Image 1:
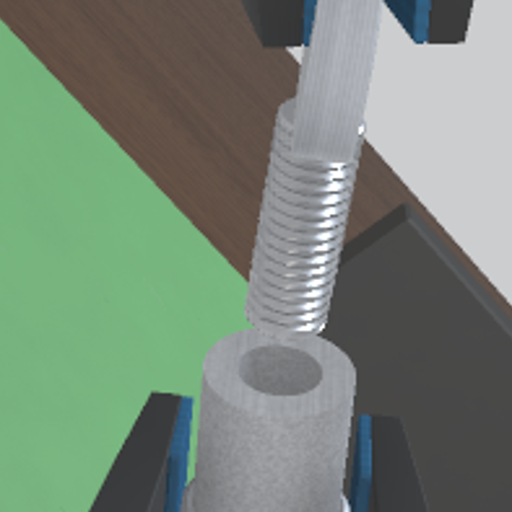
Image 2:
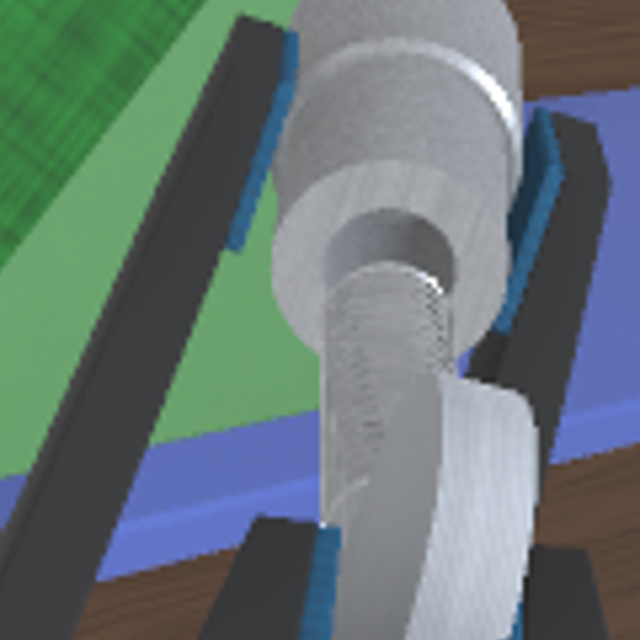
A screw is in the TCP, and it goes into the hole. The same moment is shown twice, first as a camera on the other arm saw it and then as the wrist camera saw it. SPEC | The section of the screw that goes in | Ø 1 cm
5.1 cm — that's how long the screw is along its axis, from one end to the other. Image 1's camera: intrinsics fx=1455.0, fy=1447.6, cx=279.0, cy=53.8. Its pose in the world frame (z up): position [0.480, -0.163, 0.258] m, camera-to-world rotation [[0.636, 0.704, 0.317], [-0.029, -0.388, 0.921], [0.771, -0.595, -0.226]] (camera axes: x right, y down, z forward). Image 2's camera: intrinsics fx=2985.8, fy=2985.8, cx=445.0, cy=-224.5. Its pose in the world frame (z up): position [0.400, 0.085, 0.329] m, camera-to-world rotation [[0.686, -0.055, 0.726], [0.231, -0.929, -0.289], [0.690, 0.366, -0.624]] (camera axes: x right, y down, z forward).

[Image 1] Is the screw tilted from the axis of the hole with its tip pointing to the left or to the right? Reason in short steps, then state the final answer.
Tip at (284, 316)
30 mm back along its center line: (326, 93)
If it were straight, that would be at (308, 84)
The difference has a component of 19.0 px to the right
At about 9.2 px/mm, that's 19.0 / 9.2 = 2.1 mm
Its rear end leans asin(2.1 / 30) = 4° that way, so its tip points to the left
Answer: left

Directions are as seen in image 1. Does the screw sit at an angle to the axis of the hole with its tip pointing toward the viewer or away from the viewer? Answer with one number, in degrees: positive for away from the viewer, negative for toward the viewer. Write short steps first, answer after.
Tip at (284, 316)
30 mm back along its center line: (326, 93)
If it were straight, that would be at (308, 84)
The difference has a component of 6.0 px toward the viewer
At about 3.7 px/mm, that's 6.0 / 3.7 = 1.6 mm
Its rear end leans asin(1.6 / 30) = 3° that way, so its tip points away from the viewer
Answer: +3

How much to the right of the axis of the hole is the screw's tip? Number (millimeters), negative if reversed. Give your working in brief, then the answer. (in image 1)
Tip at (284, 316), hole at (279, 370)
Gap along the axis ≈ 7.6 mm
Pushed straight in, it lands at (279, 370)
Its miss has a component of 0.2 px to the left
Scale that way ≈ 8.39 px/mm
Offset = 0.2 / 8.39 = 0.0 mm
Answer: 0.0
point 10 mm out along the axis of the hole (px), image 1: (286, 298)
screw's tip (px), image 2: (386, 316)
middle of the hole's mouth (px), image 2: (389, 269)
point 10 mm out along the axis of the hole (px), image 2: (385, 331)
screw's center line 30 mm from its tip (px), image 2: (395, 561)
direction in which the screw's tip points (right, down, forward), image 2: [-0.04, -0.36, 0.93]
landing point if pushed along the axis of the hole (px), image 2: (388, 270)
